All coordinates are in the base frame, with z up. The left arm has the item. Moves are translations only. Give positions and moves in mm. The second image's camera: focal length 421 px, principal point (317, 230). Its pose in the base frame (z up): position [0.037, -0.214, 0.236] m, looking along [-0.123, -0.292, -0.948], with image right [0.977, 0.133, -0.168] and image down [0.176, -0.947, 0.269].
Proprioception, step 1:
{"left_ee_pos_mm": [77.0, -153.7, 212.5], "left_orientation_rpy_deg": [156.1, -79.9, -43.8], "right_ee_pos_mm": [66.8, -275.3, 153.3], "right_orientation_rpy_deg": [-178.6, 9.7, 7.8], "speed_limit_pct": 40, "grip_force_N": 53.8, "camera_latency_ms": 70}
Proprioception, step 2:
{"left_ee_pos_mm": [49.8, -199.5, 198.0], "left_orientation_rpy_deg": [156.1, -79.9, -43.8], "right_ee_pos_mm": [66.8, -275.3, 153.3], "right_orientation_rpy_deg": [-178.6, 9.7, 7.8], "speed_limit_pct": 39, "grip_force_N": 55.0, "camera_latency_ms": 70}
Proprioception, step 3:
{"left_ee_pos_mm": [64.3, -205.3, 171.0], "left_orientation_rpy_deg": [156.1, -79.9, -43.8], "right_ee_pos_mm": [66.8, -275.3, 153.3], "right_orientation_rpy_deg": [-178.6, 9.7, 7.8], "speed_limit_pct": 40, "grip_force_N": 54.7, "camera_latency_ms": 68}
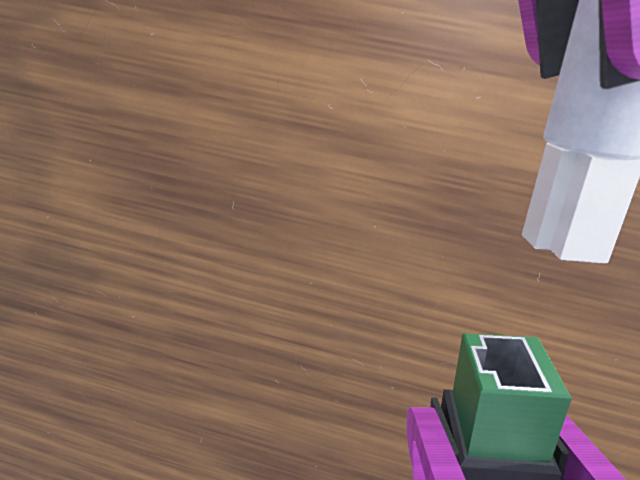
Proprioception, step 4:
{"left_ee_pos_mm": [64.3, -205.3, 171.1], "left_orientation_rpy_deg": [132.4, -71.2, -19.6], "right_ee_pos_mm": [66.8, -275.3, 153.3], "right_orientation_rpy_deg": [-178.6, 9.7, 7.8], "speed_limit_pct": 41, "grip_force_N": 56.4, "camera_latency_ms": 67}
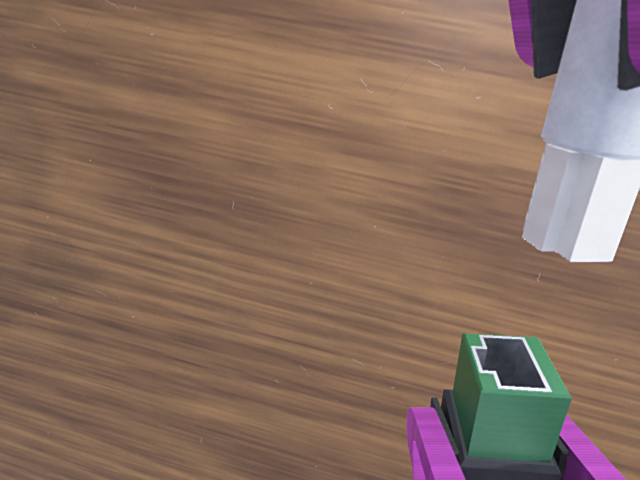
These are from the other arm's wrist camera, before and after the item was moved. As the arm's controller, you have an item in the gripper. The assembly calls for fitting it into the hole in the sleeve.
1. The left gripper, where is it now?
[64.3, -205.3, 171.1]

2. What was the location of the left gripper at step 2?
[49.8, -199.5, 198.0]

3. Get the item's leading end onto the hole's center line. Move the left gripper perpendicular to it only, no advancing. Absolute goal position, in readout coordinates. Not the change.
[60.8, -205.8, 171.6]
